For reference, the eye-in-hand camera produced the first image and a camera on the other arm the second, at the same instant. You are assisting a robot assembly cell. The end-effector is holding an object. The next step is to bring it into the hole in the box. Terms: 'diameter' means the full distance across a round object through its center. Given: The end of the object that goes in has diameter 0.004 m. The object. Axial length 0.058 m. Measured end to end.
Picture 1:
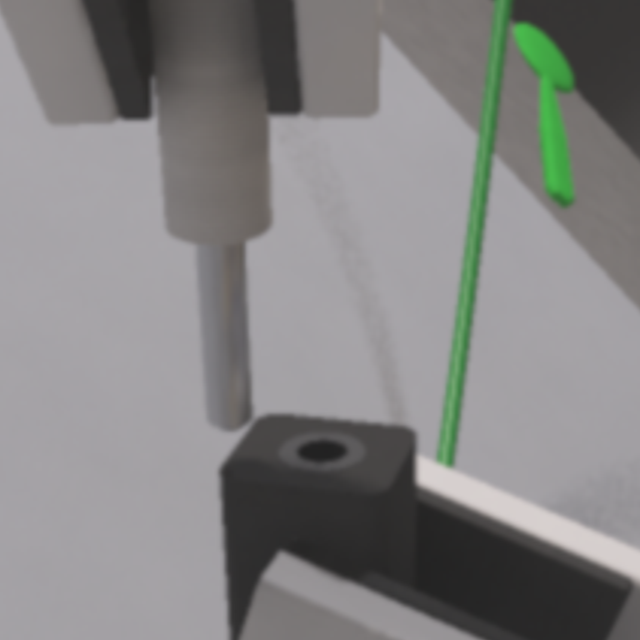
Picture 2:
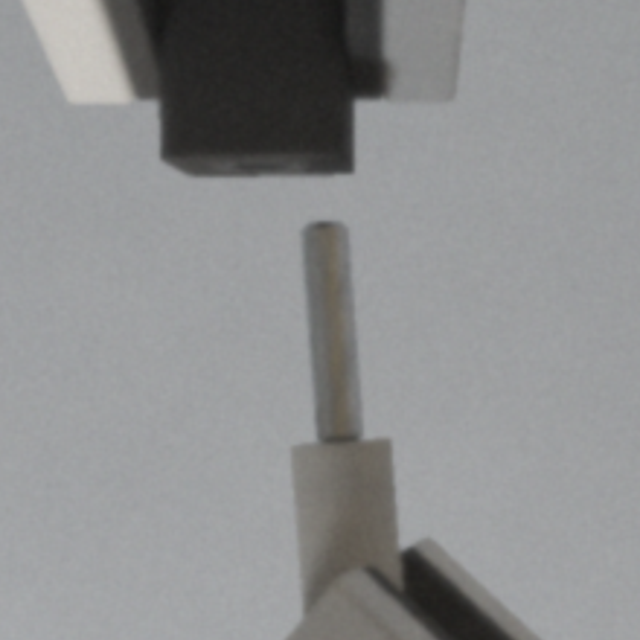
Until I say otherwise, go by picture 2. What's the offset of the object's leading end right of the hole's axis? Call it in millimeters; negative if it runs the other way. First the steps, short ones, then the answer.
Tip at (323, 222), hole at (261, 166)
Gap along the axis ≈ 3.9 mm
Pushed straight in, it lands at (323, 174)
Its miss has a component of 61.9 px right
Scale that way ≈ 12.62 px/mm
Offset = 61.9 / 12.62 = 4.9 mm
Answer: 4.9
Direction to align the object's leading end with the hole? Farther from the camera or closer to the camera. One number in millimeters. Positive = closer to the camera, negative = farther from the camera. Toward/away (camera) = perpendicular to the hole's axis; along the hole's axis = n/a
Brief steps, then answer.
Picture 2: tip at (323, 222), hole at (261, 166)
Picture 1: tip at (229, 423), hole at (322, 451)
Let g be the gap along the axis, d the offset away from picture 2's camera, and s the offset to the right in picture 2
s ≈ 4.9 mm
In picture 2 it looks 4.5 mm out along the axis: 0.99 g + 0.11 d = 4.5
In picture 1 it looks -7.8 mm across the axis (right is positive): -0.92 d - 0.39 s = -7.8
Solving: g = 3.8 mm, d = 6.4 mm
Answer: 6.4
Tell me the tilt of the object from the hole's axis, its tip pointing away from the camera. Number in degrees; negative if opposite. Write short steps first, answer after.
If it were straight, the object would be seen about 86° from end-on
It's seen about 84° from end-on
Its tail end leans 86 - 84 = 2° closer to the camera, so its tip points farther from the camera
Answer: 2
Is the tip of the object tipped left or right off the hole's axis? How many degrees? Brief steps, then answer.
Tip at (323, 222)
20 mm back along its center line: (342, 466)
If it were straight, that would be at (326, 466)
The difference has a component of 16.0 px right
At about 12.04 px/mm, that's 16.0 / 12.04 = 1.3 mm
Its tail end leans asin(1.3 / 20) = 4° that way, so its tip points left
Answer: 4° left
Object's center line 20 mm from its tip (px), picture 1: (217, 199)
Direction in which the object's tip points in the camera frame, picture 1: [0.03, 0.81, 0.58]
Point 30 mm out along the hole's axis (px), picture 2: (266, 551)
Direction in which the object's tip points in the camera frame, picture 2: [-0.08, -0.99, -0.08]
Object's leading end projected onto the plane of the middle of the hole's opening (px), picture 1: (232, 464)
